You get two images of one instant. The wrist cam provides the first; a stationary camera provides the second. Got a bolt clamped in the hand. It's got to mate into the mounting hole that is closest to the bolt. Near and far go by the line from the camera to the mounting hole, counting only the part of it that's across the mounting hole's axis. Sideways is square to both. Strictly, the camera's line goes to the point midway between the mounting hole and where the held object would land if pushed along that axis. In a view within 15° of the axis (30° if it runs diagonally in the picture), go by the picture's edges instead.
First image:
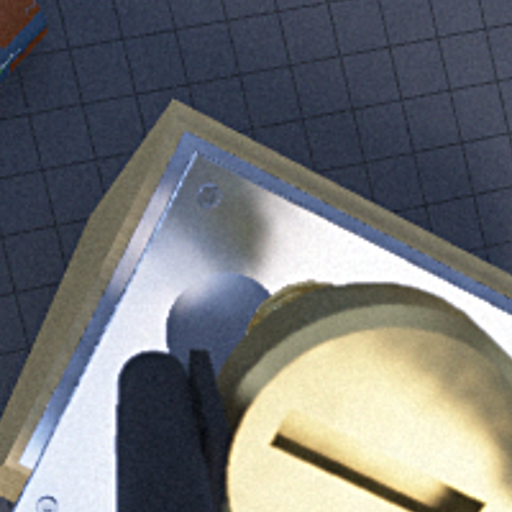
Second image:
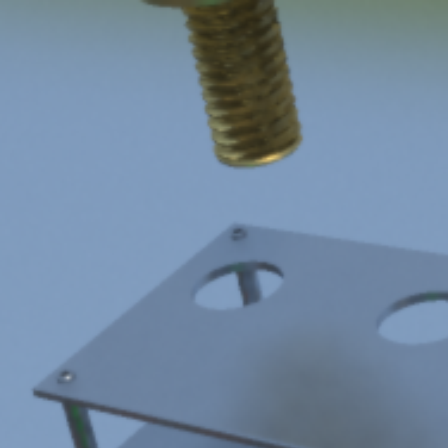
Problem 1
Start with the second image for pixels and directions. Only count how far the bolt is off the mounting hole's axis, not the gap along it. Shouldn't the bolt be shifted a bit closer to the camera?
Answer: Yes

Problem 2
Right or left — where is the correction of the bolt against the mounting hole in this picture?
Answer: Left

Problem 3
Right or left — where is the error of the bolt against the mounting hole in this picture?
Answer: Right
